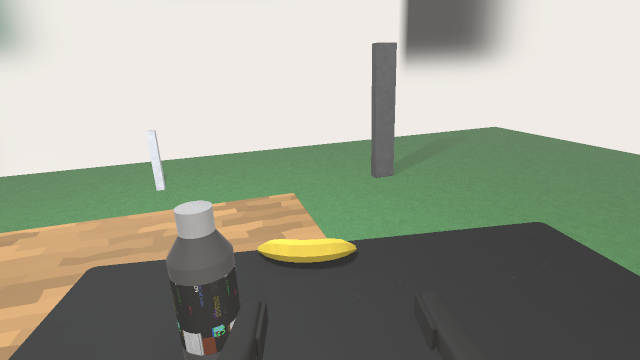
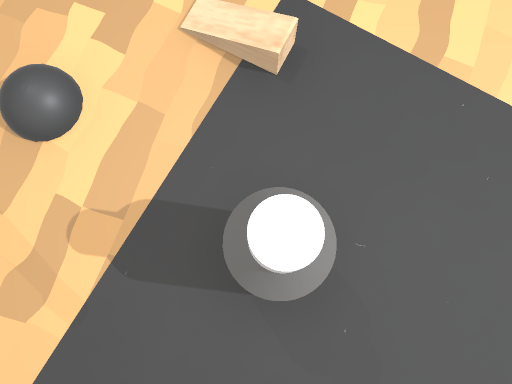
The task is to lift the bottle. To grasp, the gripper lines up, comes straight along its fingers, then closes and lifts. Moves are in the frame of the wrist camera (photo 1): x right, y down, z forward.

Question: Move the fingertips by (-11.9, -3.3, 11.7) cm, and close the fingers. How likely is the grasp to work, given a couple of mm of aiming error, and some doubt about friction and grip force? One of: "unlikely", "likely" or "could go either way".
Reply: could go either way
